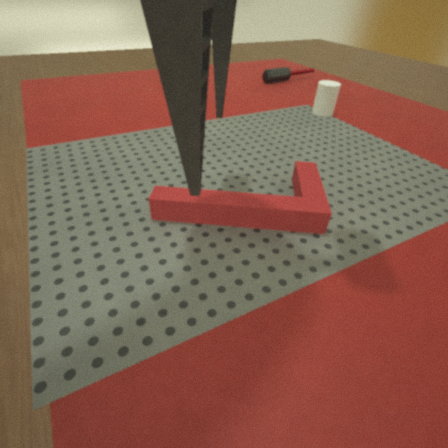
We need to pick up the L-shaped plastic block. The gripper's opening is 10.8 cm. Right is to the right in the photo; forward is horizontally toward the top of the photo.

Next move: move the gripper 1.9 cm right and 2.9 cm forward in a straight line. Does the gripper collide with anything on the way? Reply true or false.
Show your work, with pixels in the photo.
Path of the gripper's tip: [210, 146] to [237, 130]
Height above the table: 6.1 cm to 6.1 cm
Nothing is in the way.
Answer: false
